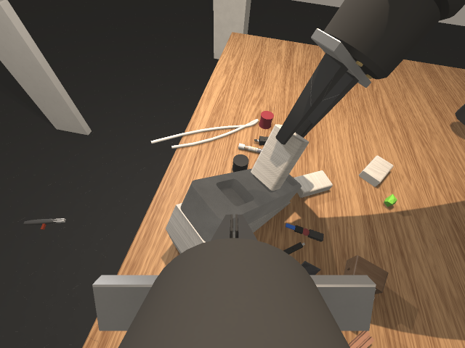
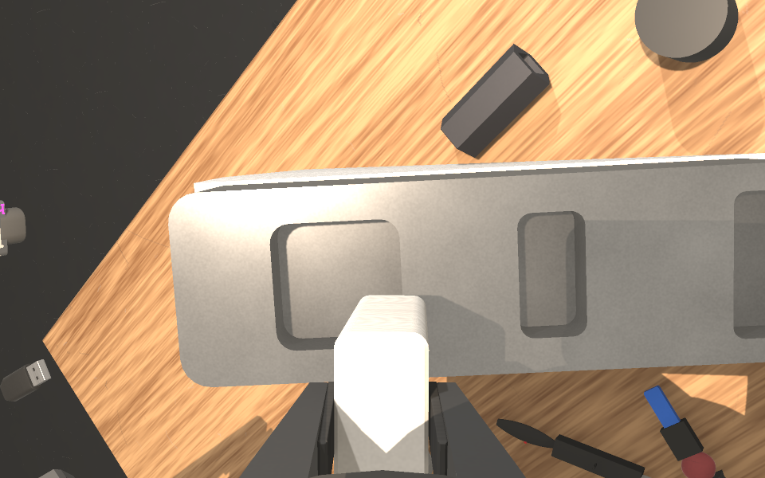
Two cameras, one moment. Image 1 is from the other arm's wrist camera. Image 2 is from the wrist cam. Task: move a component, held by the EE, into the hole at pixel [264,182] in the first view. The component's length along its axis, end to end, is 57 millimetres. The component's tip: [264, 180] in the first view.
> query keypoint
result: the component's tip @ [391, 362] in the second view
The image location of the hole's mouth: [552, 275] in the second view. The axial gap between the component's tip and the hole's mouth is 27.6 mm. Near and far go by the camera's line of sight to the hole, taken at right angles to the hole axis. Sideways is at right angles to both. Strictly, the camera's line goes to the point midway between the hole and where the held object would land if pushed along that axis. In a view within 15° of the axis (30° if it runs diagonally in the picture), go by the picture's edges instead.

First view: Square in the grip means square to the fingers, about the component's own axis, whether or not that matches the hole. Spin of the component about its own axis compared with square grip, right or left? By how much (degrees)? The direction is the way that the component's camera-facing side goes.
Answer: 0 degrees
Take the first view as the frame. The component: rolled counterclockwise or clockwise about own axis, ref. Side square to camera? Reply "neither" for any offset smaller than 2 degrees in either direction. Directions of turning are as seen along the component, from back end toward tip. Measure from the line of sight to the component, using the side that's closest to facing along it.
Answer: Clockwise
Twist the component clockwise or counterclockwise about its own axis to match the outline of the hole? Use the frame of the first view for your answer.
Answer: Counterclockwise
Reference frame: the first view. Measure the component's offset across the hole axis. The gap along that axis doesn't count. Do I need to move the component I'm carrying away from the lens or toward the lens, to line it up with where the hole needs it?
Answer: I need to move it away from the lens.
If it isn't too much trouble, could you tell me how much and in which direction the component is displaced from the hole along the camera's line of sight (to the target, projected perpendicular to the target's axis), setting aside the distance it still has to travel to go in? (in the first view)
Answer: 48 mm toward the camera
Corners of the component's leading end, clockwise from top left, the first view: [250, 172], [258, 170], [279, 188], [271, 191]
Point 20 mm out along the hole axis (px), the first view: [272, 171]
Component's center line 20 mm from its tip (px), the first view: [273, 165]
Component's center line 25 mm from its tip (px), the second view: [387, 385]
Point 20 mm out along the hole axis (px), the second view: [567, 288]
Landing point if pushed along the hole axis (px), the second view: [392, 335]
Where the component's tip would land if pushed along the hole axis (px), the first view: [252, 197]
